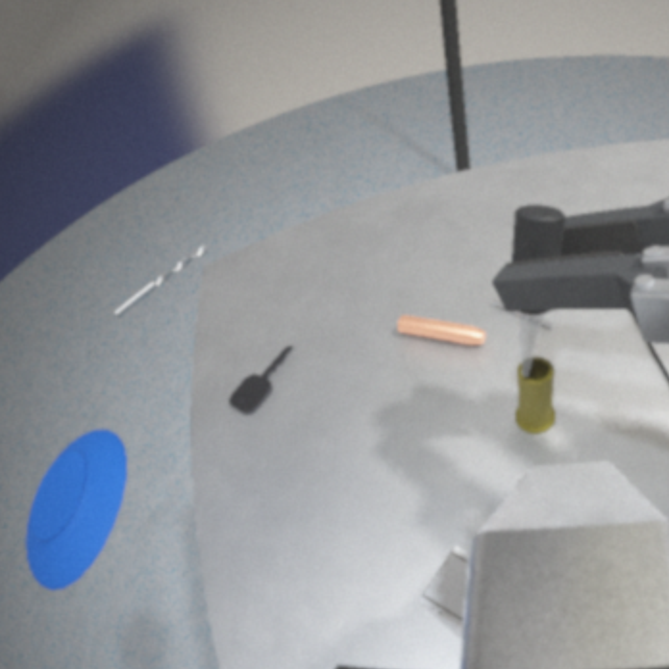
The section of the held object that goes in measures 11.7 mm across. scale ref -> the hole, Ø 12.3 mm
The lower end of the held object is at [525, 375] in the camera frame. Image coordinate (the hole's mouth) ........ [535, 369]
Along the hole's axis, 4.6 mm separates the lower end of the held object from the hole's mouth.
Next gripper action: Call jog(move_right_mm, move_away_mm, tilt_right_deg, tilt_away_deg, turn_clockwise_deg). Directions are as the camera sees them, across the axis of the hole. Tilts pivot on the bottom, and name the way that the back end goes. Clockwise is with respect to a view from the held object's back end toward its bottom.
jog(4.5, 7.2, -5, -13, 0)
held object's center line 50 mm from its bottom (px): [535, 265]
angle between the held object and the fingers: 69°
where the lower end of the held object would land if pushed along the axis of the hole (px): [525, 382]
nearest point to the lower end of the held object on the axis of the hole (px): [535, 362]
